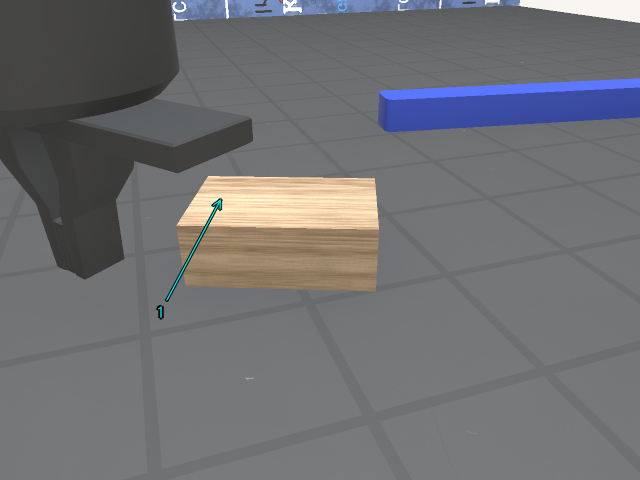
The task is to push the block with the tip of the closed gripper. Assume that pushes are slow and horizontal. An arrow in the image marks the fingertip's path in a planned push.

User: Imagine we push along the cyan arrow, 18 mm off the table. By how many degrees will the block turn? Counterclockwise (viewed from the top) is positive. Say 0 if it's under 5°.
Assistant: -44
